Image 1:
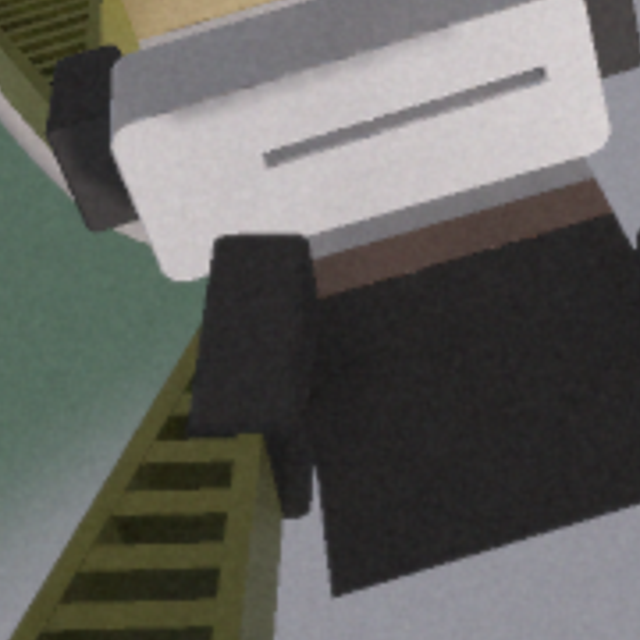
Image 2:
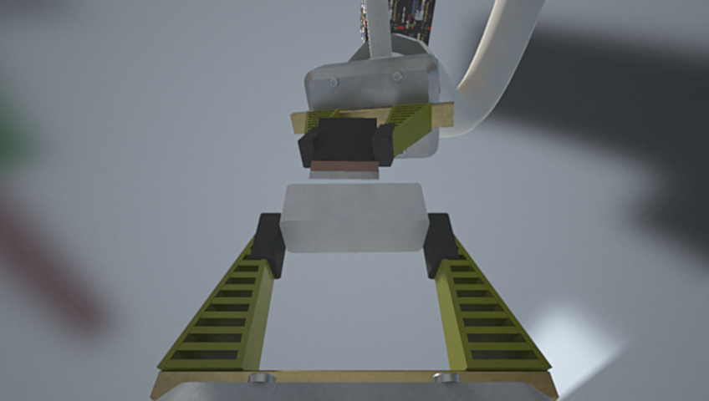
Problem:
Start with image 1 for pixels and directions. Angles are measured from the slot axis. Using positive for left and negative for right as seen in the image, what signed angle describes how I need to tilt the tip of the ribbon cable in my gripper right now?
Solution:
2°
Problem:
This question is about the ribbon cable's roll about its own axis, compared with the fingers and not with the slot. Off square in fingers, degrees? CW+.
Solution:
-11°
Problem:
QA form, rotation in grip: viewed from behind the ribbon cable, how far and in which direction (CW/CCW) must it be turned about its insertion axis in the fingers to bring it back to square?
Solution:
11° CW
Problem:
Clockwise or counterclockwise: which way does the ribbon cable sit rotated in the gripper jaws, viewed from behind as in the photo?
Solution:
Counterclockwise
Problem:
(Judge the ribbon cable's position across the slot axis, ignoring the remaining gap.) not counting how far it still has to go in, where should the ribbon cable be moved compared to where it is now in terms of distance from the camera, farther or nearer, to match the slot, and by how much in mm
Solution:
nearer, 2.5 mm
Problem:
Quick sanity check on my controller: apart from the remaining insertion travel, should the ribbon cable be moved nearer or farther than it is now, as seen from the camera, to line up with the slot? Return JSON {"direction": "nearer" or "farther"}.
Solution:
{"direction": "nearer"}
